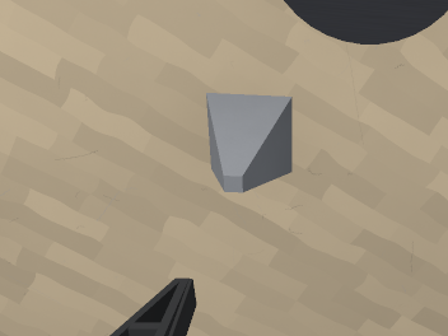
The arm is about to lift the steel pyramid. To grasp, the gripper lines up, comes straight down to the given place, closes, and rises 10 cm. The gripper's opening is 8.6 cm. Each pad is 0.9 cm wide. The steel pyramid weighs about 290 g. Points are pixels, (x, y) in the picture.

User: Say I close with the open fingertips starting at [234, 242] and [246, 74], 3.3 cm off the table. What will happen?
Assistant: It's held firmly, and lifts cleanly.
